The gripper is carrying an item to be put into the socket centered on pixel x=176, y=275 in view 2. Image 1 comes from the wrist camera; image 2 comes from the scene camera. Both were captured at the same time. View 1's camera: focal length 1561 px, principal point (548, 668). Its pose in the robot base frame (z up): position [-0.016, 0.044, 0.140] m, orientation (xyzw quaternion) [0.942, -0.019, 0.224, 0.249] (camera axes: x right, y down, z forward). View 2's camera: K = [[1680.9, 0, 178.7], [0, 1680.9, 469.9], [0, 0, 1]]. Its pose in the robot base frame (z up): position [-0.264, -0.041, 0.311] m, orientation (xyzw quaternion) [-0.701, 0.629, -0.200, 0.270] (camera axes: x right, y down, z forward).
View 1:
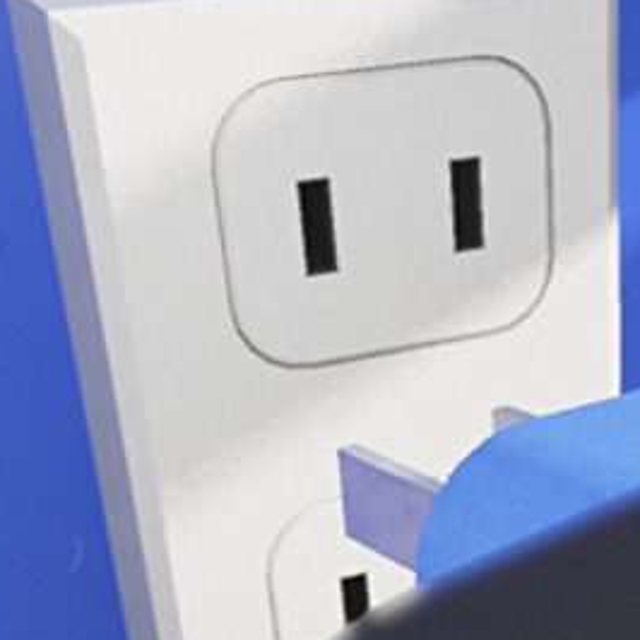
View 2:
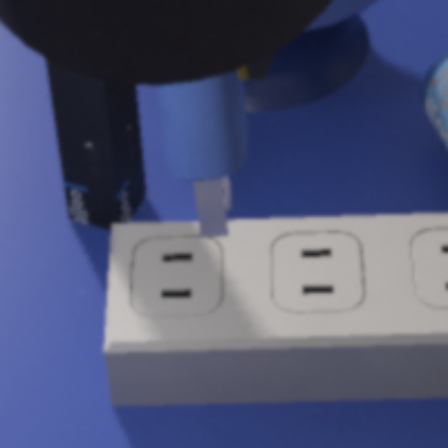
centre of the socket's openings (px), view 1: (393, 216)
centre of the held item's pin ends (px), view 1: (425, 467)
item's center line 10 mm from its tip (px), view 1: (511, 505)
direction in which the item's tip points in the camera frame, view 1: [-0.62, -0.34, 0.71]
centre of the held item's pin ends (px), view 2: (216, 222)
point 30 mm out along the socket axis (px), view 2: (169, 182)
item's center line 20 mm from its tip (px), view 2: (207, 144)
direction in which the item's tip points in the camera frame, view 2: [0.12, 0.79, 0.61]
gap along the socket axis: 0.024 m
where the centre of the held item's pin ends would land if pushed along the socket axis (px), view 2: (220, 296)
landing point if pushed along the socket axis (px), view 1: (316, 361)

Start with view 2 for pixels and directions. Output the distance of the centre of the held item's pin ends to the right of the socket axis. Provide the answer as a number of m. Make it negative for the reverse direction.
0.010

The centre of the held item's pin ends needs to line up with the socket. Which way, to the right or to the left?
left

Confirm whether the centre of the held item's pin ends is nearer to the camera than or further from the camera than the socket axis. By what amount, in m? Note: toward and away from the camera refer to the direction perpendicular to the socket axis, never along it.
0.008 m nearer

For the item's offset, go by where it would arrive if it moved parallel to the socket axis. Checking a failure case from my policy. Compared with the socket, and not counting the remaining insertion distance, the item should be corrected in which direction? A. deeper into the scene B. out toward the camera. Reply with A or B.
A

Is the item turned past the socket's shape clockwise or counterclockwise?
clockwise

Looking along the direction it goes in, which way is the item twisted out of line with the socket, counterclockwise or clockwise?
It's twisted 3° clockwise out of line.

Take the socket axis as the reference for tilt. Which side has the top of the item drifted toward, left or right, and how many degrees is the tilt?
Left, 3°

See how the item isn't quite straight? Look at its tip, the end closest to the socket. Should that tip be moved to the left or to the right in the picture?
Left

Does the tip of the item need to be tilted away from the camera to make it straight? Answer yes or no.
yes

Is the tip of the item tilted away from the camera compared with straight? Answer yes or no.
no

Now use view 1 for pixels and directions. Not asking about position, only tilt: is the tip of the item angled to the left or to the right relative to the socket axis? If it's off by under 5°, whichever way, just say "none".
left

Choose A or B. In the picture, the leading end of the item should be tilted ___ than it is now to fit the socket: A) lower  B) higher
B
